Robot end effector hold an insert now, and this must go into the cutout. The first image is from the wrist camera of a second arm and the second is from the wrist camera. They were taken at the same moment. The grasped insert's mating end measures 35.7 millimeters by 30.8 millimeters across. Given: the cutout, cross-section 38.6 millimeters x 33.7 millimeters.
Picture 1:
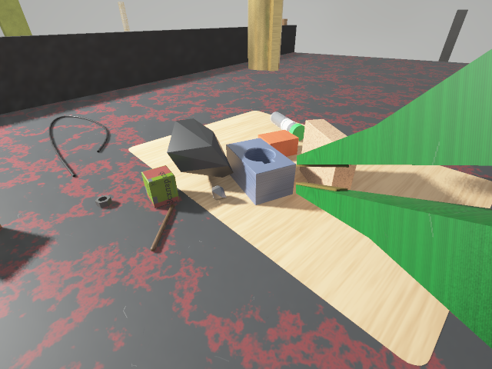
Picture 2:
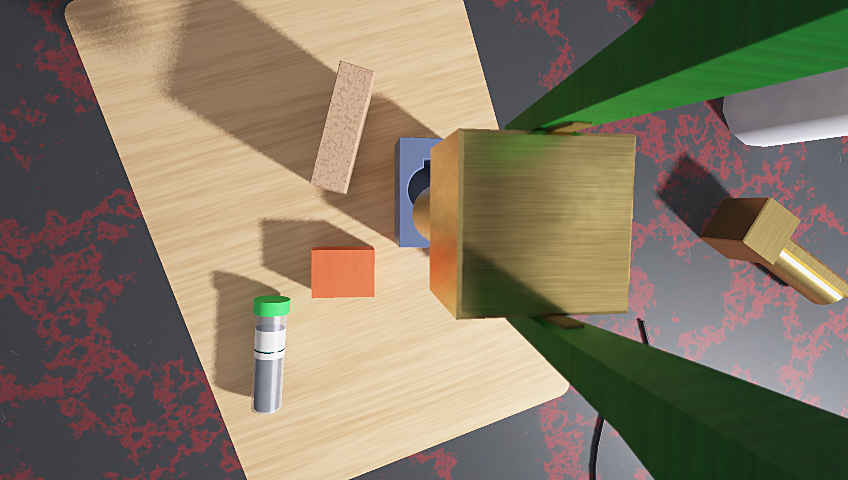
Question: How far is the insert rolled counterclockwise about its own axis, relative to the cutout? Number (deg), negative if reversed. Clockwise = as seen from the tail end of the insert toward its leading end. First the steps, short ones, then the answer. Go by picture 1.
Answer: Across its leading end, its midline runs from (249, 68) to (276, 66)
Matched to the cutout, that would run from (249, 68) to (276, 66)
So it's rolled about 0°
So: 0
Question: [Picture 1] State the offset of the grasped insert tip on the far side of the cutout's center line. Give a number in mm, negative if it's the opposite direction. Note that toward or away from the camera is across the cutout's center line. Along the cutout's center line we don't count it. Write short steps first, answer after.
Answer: Leading end at (263, 67), cutout at (259, 154)
Gap along the axis ≈ 85.4 mm
Pushed straight in, it lands at (261, 147)
Its miss has a component of 6.8 px away from the camera
Scale that way ≈ 0.38 px/mm
Offset = 6.8 / 0.38 = 17.9 mm
So: 17.9
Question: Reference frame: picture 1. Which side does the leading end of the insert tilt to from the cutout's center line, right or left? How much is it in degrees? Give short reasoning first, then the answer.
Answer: Leading end at (263, 67)
50 mm back along its center line: (265, 5)
If it were straight, that would be at (265, 5)
The difference has a component of 0.0 px left
At about 1.14 px/mm, that's 0.0 / 1.14 = 0.0 mm
Its tail end leans asin(0.0 / 50) = 0° that way
So: 0°
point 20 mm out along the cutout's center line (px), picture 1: (260, 137)
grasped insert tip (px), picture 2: (442, 213)
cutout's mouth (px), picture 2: (431, 190)
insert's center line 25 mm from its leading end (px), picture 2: (453, 215)
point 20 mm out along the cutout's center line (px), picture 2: (436, 189)
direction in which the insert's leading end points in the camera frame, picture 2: [-0.15, -0.08, 0.98]
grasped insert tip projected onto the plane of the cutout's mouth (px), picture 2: (417, 211)
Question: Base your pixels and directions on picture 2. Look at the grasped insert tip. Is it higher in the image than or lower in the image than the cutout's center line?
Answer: lower
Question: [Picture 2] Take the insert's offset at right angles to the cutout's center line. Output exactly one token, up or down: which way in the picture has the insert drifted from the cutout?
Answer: down
